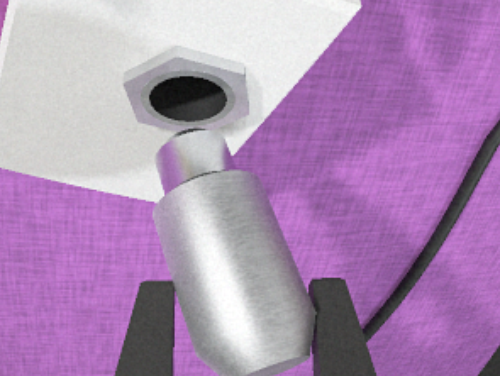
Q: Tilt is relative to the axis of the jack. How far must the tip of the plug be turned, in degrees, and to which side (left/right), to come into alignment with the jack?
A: 18 degrees, right

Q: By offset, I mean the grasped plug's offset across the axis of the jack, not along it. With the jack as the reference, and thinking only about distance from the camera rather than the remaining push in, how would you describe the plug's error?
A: Further from the camera than the target
